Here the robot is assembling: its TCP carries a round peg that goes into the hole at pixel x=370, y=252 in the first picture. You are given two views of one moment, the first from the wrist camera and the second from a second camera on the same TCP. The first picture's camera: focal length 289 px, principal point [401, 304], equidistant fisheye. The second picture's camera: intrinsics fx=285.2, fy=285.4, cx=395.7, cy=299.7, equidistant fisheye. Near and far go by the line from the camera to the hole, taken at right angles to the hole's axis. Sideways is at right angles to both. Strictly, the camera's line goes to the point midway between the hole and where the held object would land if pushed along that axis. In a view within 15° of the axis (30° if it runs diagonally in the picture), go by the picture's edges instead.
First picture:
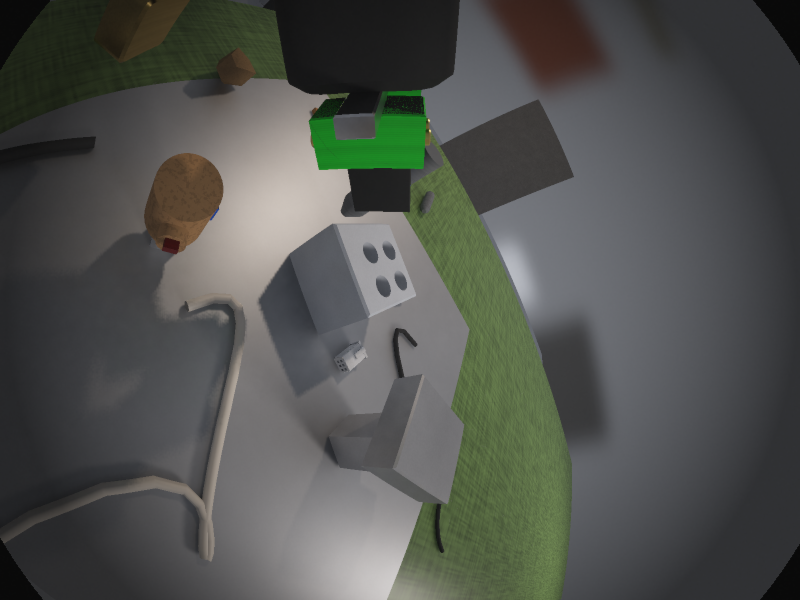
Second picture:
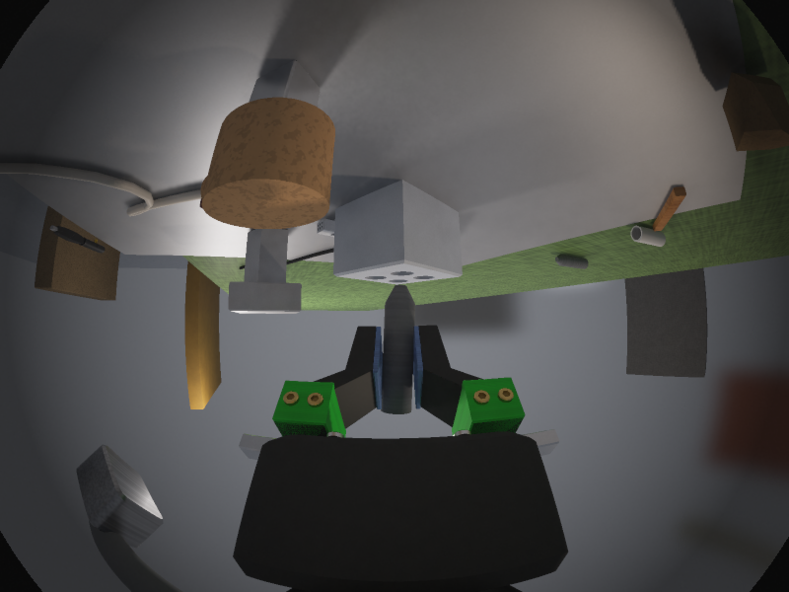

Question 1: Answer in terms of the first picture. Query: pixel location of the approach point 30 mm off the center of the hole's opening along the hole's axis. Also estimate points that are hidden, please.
[412, 232]
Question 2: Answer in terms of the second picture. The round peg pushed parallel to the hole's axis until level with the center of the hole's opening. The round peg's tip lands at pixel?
[400, 261]
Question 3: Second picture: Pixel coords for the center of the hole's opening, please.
[402, 273]
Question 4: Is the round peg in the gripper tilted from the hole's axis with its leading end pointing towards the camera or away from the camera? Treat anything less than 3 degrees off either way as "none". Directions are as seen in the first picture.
away
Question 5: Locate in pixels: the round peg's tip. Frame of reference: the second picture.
[400, 285]
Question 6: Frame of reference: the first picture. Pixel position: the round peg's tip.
[344, 212]
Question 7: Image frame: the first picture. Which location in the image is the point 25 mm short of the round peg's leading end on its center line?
[379, 187]
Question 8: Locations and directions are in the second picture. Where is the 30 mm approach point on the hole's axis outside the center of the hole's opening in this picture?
[403, 326]
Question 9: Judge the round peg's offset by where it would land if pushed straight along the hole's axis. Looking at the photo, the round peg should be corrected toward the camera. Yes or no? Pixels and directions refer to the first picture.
No
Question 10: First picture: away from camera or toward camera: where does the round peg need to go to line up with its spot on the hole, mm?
away from camera, 19.0 mm
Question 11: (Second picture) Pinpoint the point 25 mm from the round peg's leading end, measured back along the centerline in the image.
[398, 341]
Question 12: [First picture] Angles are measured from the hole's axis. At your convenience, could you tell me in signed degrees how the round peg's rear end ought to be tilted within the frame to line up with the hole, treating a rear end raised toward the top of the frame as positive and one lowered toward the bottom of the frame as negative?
-2.2°
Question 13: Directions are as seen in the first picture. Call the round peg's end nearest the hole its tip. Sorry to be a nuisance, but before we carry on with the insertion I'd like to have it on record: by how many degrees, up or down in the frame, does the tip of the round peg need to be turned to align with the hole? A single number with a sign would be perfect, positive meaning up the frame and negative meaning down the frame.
+2.2°
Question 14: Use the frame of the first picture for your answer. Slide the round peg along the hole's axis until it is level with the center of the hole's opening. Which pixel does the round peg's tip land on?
[330, 222]
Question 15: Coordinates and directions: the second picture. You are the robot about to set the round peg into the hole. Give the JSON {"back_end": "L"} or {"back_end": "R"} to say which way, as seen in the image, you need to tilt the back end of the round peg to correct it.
{"back_end": "R"}
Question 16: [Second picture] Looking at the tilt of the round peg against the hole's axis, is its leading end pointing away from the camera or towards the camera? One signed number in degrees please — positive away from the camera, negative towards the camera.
4.6
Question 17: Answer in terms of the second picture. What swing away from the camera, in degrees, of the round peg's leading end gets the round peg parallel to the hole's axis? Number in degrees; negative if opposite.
-4.6
